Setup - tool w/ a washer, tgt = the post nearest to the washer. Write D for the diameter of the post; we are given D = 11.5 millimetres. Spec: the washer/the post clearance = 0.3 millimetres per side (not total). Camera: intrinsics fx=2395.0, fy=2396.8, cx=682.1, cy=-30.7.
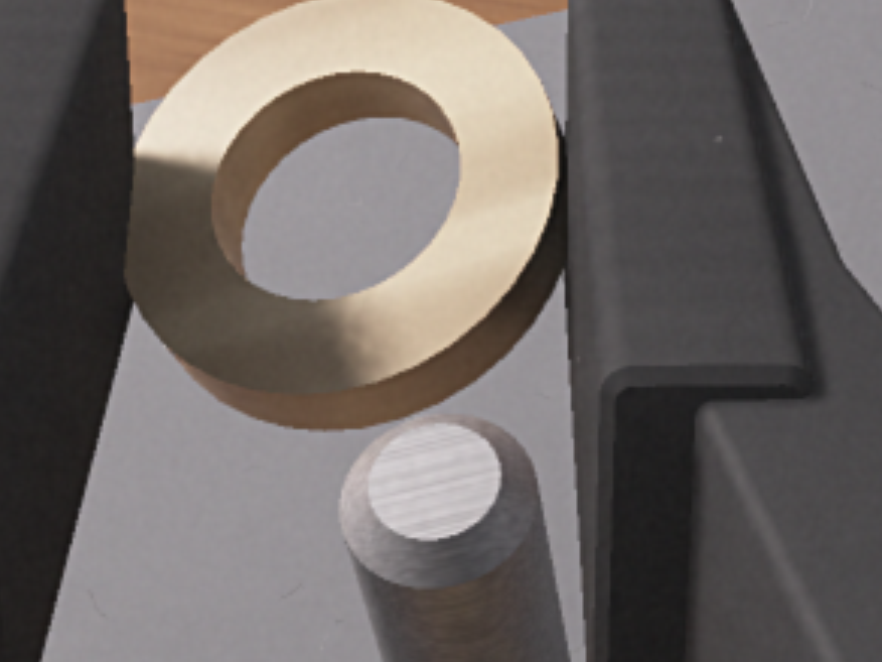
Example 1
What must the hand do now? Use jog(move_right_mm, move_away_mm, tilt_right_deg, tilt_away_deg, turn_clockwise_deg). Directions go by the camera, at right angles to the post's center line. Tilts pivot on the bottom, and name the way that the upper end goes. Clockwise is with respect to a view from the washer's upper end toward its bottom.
jog(0.5, 2.2, 10, 7, 0)
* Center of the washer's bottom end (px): [362, 226]
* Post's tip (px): [434, 480]
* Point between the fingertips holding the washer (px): [351, 126]
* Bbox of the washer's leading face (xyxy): [151, 38, 576, 433]
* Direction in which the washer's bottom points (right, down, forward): [0.18, 0.55, 0.82]
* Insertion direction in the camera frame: [0.05, 0.69, 0.72]
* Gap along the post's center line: 26.5 mm
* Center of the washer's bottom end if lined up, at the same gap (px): [364, 189]
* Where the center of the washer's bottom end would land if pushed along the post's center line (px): [434, 515]
